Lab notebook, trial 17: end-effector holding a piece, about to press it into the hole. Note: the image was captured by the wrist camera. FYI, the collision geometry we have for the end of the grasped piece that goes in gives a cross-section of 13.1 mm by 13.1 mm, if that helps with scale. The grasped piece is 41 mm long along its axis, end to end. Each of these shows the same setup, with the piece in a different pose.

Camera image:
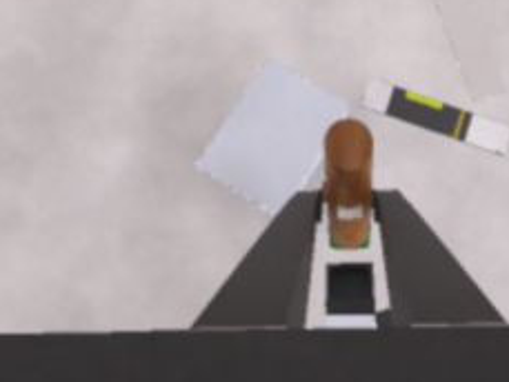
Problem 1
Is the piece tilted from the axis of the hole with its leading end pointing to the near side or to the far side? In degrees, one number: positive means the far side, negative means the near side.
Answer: 0
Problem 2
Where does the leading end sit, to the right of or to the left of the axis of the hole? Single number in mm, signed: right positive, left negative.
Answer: 0.0
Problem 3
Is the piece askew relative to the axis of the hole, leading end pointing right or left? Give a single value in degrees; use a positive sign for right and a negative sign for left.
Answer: 0
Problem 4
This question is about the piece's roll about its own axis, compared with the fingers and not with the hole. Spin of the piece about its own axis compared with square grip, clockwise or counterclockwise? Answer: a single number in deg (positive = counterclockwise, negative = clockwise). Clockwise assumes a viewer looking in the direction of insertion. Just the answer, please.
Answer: 0
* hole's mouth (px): (349, 283)
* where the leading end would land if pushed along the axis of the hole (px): (349, 283)

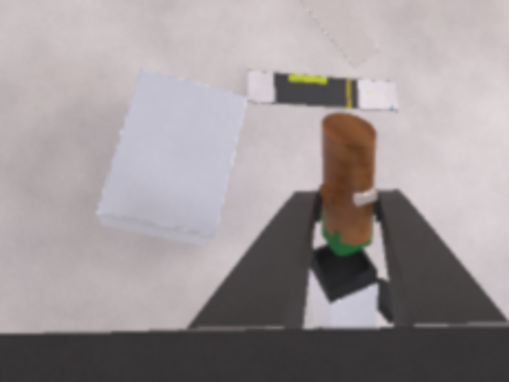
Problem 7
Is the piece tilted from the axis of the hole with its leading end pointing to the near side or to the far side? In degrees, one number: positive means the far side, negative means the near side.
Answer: -11
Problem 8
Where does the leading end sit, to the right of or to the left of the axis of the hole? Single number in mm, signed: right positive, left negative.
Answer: 1.7
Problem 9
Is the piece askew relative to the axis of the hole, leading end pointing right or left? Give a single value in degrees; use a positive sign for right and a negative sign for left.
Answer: -2
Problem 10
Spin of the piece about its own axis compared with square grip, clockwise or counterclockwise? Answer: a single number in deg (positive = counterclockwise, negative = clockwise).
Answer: 29
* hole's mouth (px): (341, 260)
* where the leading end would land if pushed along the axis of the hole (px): (347, 257)

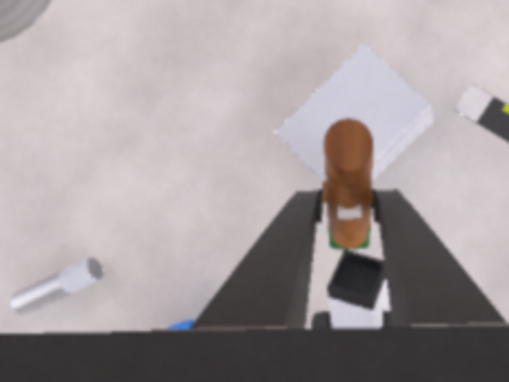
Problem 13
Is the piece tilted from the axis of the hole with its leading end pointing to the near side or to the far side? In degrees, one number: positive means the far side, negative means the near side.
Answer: 0
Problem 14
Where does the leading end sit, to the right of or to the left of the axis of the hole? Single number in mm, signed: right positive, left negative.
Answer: -1.8
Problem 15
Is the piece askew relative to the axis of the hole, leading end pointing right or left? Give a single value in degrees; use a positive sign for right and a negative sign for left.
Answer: -3
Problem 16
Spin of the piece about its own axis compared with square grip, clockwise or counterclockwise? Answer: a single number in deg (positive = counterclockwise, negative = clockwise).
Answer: 0
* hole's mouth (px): (357, 274)
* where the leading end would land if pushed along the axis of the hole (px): (353, 284)

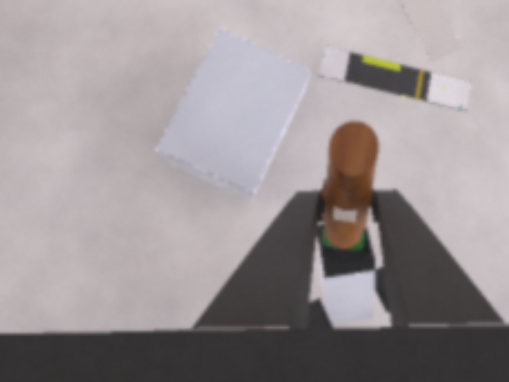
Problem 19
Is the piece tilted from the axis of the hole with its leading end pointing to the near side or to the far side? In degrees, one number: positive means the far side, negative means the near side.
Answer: 3
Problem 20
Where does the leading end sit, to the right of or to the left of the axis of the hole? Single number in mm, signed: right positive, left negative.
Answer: -0.3
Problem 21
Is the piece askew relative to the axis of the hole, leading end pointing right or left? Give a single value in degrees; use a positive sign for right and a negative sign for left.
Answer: -4
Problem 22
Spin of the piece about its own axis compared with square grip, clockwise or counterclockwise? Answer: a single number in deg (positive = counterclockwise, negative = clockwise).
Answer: -7
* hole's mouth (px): (345, 241)
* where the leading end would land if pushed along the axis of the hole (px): (344, 251)

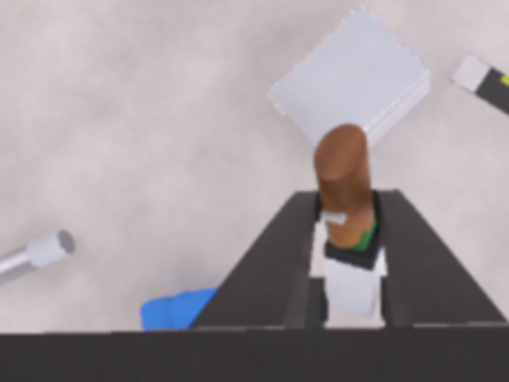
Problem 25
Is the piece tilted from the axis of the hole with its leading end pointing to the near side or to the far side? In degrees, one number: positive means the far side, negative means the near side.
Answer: 6
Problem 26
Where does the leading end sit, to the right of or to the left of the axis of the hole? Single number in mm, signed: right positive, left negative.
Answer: -1.5
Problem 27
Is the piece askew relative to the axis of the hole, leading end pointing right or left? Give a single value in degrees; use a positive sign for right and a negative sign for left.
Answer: 4
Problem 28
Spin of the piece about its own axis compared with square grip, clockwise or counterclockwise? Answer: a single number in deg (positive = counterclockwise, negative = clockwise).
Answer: -22
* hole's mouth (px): (356, 232)
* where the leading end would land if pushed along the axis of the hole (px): (352, 244)
